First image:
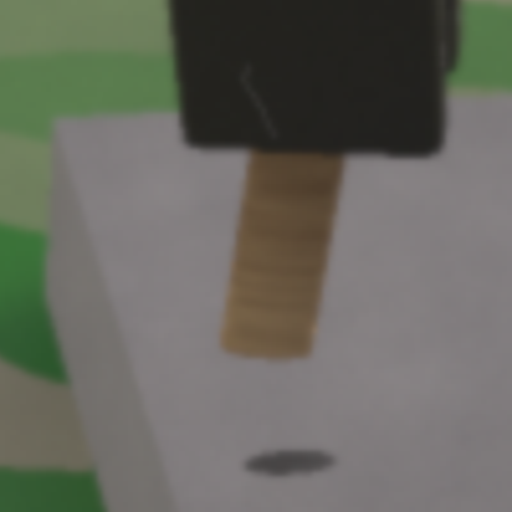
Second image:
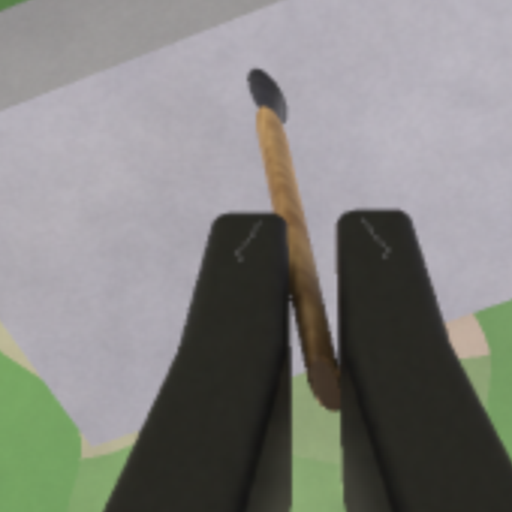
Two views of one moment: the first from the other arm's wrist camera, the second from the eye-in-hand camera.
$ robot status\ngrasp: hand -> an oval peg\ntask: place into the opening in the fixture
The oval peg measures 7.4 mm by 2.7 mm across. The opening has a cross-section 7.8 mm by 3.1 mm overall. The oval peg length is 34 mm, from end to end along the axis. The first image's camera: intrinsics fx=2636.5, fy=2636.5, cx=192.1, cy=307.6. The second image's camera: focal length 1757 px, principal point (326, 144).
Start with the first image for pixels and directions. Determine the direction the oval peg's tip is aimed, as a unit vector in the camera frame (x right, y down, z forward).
[-0.13, 0.85, 0.51]

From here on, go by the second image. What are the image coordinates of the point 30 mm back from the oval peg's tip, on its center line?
(318, 351)

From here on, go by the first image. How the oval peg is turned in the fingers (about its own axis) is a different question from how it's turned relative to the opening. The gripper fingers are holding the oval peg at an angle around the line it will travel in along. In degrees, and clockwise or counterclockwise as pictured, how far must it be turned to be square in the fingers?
14 degrees, clockwise

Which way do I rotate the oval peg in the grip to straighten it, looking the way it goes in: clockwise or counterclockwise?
clockwise

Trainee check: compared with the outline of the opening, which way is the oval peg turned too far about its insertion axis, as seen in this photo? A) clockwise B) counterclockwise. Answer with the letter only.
A

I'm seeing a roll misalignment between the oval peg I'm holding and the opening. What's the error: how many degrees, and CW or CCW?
8° CW

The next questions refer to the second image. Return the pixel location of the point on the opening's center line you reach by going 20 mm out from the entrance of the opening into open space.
(277, 218)

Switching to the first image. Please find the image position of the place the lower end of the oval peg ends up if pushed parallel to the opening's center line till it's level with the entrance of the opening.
(254, 457)

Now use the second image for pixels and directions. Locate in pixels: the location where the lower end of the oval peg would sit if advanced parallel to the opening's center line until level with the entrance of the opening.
(266, 73)

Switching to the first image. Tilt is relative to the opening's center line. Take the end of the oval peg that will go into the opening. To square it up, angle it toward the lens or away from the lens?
Away from the lens

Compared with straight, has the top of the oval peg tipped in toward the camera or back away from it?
It has tipped 5 degrees back away from the camera.

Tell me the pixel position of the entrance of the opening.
(290, 462)

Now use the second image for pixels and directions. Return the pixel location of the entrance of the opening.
(268, 96)

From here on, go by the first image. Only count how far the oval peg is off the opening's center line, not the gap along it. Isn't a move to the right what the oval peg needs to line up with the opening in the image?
Yes

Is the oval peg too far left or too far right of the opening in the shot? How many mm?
Left, 2.9 mm

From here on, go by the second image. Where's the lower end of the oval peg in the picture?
(271, 133)

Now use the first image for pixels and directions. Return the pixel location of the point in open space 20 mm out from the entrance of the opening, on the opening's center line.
(313, 255)

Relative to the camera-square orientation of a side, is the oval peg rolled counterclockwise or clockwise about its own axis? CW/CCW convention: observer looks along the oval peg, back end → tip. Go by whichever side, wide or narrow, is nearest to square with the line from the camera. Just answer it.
counterclockwise

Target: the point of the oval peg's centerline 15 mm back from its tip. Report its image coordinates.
(293, 183)

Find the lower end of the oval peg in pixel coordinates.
(265, 352)

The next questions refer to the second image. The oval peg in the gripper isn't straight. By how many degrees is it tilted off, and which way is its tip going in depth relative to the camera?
3°, tip toward the camera

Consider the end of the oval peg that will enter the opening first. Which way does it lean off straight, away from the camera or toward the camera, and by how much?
Toward the camera, 3°

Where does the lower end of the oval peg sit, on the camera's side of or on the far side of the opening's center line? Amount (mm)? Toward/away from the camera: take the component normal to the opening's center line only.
camera's side, 2.9 mm

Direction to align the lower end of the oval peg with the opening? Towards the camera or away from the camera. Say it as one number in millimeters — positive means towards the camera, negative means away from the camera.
-2.9
